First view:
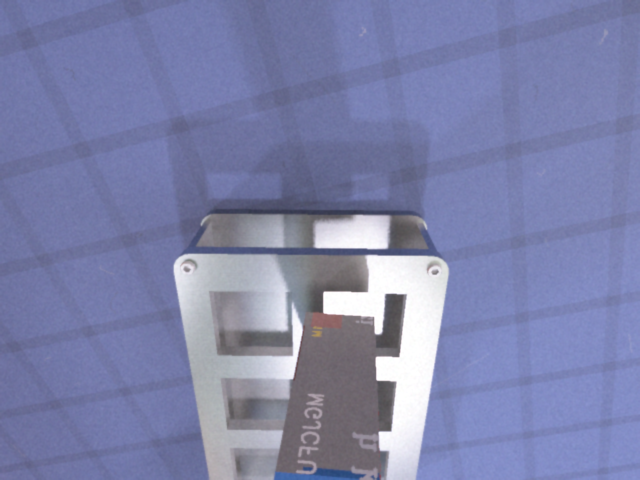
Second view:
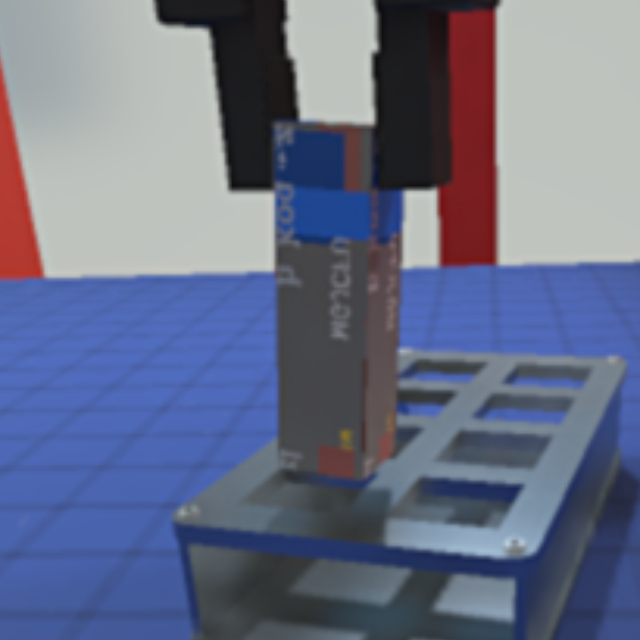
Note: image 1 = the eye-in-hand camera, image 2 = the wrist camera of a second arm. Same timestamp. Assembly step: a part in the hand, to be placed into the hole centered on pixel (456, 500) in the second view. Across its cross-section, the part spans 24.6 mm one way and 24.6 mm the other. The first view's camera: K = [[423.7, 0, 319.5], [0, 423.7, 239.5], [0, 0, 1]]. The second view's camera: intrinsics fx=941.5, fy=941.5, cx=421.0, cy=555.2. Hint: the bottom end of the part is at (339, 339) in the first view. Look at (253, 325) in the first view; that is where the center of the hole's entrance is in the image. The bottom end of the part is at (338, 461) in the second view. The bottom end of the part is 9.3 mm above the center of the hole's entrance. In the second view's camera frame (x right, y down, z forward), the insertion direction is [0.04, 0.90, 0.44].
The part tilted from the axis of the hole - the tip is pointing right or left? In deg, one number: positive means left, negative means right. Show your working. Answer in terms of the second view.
Tip at (338, 461)
50 mm back along its center line: (340, 276)
If it were straight, that would be at (323, 276)
The difference has a component of 16.6 px right
At about 3.92 px/mm, that's 16.6 / 3.92 = 4.2 mm
Its rear end leans asin(4.2 / 50) = 5° that way, so its tip points left
Answer: 5
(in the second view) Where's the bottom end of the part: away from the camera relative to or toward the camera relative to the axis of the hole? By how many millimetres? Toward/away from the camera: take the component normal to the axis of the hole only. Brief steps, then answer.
The second view: tip at (338, 461), hole at (456, 500)
The first view: tip at (339, 339), hole at (253, 325)
Let g be the gap along the axis, d the offset away from the second view's camera, and s the offset to the right in the second view
s ≈ -32.0 mm
In the second view it looks 11.8 mm out along the axis: 0.92 g + 0.38 d + 0.03 s = 11.8
In the first view it looks 32.2 mm across the axis (right is positive): 0.58 d - 0.82 s = 32.2
Solving: g = 9.6 mm, d = 10.3 mm
Answer: Away, 10.3 mm
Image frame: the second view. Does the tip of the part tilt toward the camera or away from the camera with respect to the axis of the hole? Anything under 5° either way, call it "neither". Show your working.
If it were straight, the part would be seen about 70° from end-on
It's seen about 70° from end-on
Its rear end leans 70 - 70 = 0°
Answer: neither
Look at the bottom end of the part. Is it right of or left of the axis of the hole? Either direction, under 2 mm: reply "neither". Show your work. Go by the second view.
Tip at (338, 461), hole at (456, 500)
Gap along the axis ≈ 9.3 mm
Pushed straight in, it lands at (340, 492)
Its miss has a component of 115.0 px left
Scale that way ≈ 3.6 px/mm
Offset = 115.0 / 3.6 = 31.9 mm
Answer: Left
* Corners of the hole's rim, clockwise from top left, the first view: (208, 291), (291, 292), (293, 356), (217, 355)
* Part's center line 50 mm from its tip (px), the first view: (330, 465)
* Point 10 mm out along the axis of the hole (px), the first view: (248, 341)
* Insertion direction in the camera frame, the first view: [0.01, -0.44, 0.90]
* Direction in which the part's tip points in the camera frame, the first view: [0.09, -0.47, 0.88]
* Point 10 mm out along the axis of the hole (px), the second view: (455, 466)
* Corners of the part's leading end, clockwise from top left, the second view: (282, 467), (316, 443), (391, 454), (362, 480)
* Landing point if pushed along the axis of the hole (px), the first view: (338, 323)
